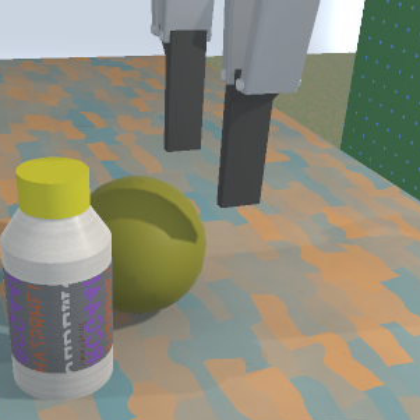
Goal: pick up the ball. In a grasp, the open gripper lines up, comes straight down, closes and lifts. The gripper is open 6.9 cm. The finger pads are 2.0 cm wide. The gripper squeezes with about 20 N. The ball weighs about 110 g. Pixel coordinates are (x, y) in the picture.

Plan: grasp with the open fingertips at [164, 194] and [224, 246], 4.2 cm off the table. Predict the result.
It slips out as the fingers close.
